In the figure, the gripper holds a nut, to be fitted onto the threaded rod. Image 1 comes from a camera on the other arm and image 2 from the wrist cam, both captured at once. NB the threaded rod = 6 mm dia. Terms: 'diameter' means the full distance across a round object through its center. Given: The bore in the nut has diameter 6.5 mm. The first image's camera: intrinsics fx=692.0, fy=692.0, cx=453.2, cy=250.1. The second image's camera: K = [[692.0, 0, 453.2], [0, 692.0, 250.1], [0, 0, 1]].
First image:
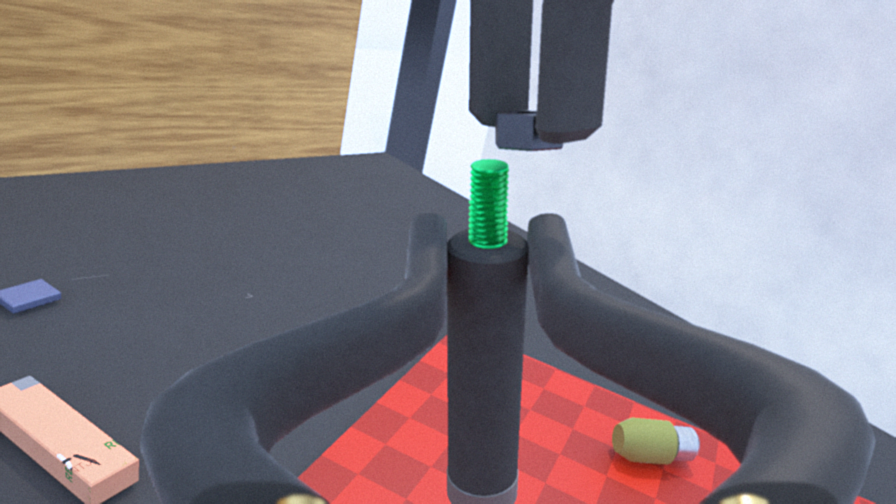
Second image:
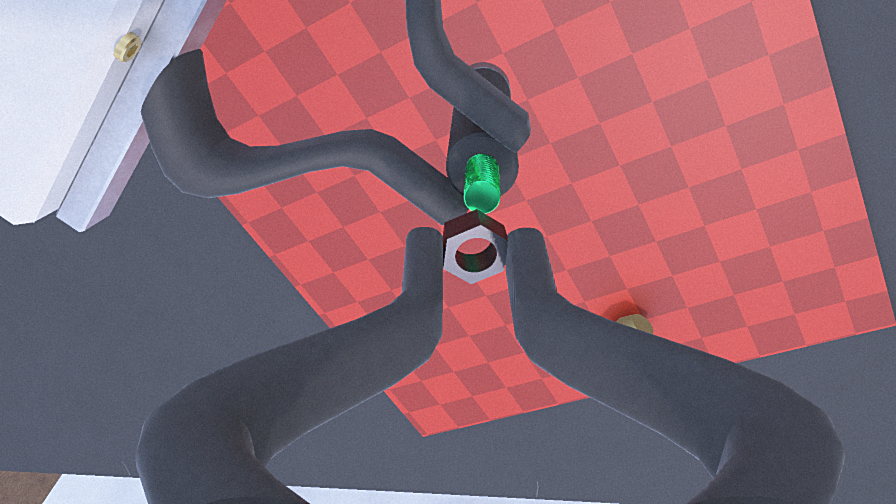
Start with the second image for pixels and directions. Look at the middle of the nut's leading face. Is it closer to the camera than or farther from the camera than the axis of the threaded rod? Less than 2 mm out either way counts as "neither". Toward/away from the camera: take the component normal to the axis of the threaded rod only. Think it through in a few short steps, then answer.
The second image: leading end at (472, 237), threaded rod at (482, 197)
The first image: leading end at (528, 147), threaded rod at (489, 164)
Let g be the gap along the axis, d the offset away from the second image's camera, and s the offset to the right in the second image
s ≈ -1.5 mm
In the second image it looks 6.3 mm out along the axis: 0.41 g + 0.91 d + 0.02 s = 6.3
In the first image it looks 2.6 mm out along the axis: 0.95 g + 0.2 d + 0.24 s = 2.6
Solving: g = 1.8 mm, d = 6.1 mm
So: Farther

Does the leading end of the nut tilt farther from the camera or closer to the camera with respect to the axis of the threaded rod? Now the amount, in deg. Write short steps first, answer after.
If it were straight, the nut would be seen about 27° from end-on
It's seen about 34° from end-on
Its tail end leans 34 - 27 = 7° farther from the camera, so its leading end points closer to the camera
So: Closer, 7°

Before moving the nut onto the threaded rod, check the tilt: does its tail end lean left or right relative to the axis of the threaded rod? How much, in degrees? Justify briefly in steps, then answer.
Leading end at (472, 237)
10 mm back along its center line: (480, 274)
If it were straight, that would be at (470, 268)
The difference has a component of 9.4 px right
At about 6.74 px/mm, that's 9.4 / 6.74 = 1.4 mm
Its tail end leans asin(1.4 / 10) = 8° that way, so its leading end points left
So: Right, 8°
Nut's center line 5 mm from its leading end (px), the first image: (529, 113)
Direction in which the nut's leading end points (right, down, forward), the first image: [0.00, 0.96, 0.26]
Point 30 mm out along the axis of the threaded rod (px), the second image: (481, 299)
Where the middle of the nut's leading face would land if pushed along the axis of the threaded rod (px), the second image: (472, 232)
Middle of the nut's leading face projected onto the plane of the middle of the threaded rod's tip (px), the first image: (527, 159)
